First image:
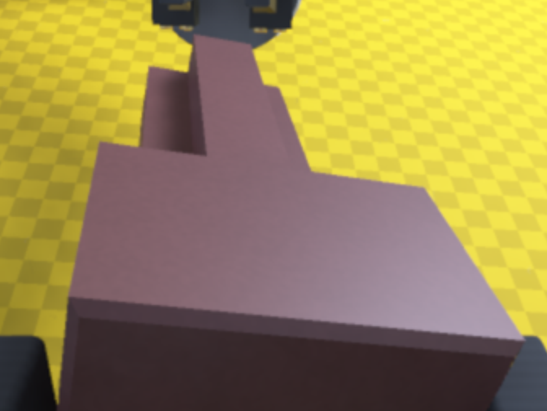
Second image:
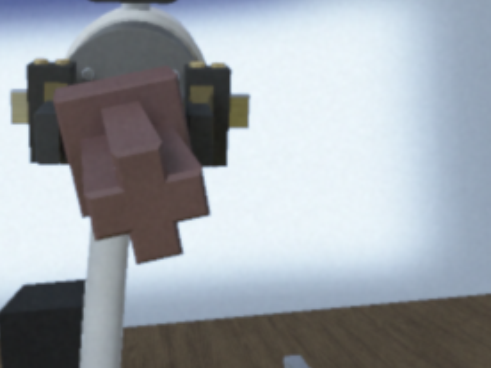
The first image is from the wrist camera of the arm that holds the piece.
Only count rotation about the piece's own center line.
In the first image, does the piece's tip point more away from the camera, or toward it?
Away
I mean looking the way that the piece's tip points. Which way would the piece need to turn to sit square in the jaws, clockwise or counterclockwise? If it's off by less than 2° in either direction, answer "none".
Counterclockwise
